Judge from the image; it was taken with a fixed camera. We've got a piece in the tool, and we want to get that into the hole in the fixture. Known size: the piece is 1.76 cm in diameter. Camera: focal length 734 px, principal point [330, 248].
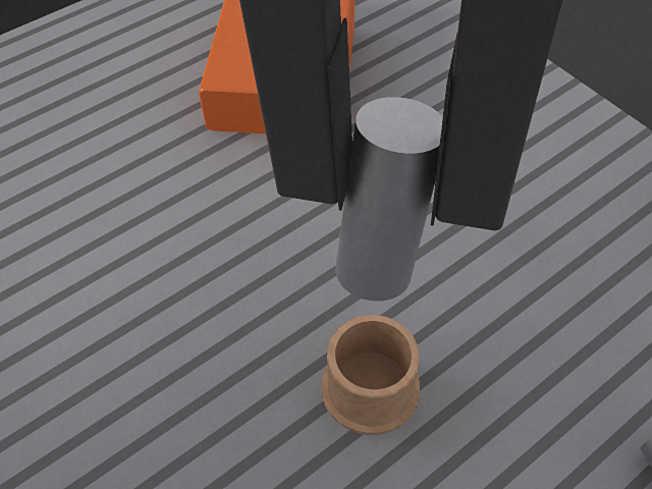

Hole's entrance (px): [373, 354]
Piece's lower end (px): [373, 271]
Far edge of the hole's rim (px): [375, 321]
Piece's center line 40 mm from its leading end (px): [400, 131]
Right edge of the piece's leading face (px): [410, 276]
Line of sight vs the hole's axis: 27°
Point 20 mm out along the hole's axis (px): [376, 319]
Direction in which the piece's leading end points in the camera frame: [-0.09, 0.69, 0.72]
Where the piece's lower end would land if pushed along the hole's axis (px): [366, 369]

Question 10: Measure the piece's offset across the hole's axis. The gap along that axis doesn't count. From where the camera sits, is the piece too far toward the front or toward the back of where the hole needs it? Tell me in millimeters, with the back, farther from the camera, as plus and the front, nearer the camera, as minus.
-5.2 mm

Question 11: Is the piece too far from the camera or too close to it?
Too close to the camera, by 5.2 mm.

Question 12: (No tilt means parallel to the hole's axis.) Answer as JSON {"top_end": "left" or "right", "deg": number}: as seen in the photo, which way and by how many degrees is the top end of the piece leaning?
{"top_end": "right", "deg": 5}

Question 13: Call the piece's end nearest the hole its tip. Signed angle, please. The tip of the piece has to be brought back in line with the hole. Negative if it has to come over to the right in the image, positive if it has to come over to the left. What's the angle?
-5°

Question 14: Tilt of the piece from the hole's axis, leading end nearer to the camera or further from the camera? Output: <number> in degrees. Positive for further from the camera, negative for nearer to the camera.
-9

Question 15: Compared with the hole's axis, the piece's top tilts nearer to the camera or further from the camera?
Further
